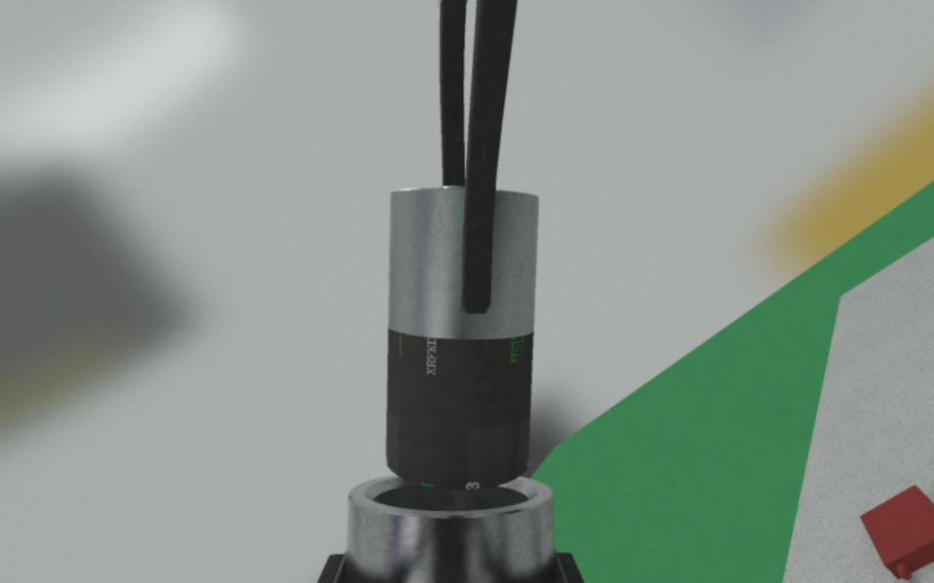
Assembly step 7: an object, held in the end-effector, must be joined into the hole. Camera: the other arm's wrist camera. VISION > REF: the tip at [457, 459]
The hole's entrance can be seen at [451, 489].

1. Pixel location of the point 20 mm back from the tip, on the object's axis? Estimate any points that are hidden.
[459, 375]
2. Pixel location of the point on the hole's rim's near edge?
[450, 508]
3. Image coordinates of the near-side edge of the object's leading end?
[457, 491]
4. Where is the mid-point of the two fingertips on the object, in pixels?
[461, 302]
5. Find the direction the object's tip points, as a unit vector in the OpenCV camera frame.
[-0.03, 1.00, 0.09]
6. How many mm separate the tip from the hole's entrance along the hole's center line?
6 mm
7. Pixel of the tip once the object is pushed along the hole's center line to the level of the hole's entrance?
[457, 486]
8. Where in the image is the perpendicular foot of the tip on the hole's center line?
[451, 461]
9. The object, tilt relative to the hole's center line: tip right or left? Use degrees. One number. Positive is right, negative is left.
-1.4
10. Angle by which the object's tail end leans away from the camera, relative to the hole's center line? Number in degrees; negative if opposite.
-12.7
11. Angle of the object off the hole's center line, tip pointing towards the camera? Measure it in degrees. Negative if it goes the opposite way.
-12.7
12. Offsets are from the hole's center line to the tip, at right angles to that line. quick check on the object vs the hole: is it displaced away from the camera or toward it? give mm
away from the camera, 3 mm
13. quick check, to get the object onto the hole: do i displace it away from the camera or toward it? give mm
toward the camera, 3 mm
